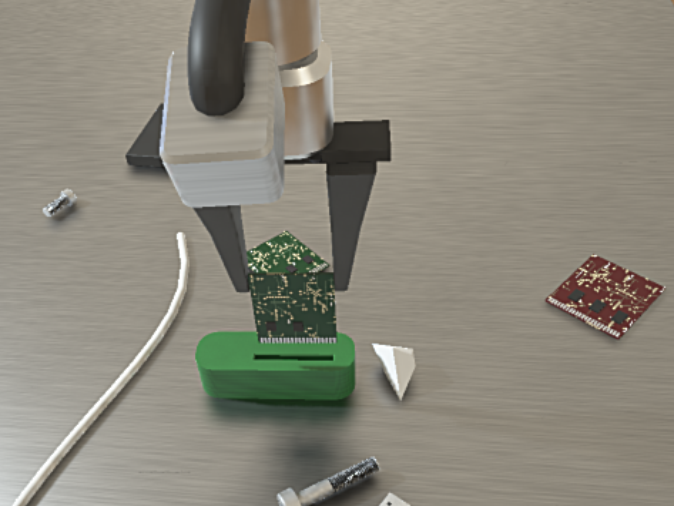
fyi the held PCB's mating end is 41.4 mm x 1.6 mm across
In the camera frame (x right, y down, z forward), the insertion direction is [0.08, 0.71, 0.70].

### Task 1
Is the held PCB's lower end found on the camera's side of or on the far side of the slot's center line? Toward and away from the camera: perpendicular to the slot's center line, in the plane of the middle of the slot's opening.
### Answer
camera's side

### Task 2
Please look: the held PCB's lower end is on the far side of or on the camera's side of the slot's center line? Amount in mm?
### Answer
4.3 mm to the camera's side
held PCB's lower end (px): [297, 342]
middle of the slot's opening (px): [293, 356]
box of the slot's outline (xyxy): [254, 354, 333, 359]
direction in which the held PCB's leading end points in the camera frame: [0.08, 0.71, 0.70]
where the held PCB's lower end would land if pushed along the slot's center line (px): [299, 362]
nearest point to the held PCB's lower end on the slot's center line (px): [291, 336]
